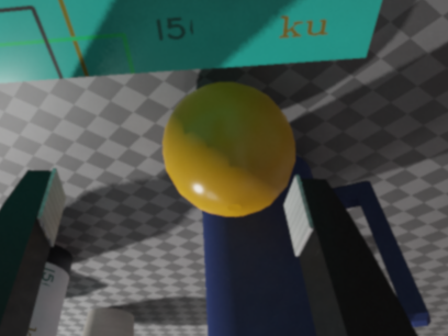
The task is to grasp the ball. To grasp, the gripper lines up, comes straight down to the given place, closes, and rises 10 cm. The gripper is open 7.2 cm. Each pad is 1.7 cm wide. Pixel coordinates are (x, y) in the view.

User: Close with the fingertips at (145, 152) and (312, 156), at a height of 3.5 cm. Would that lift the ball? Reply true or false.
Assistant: true
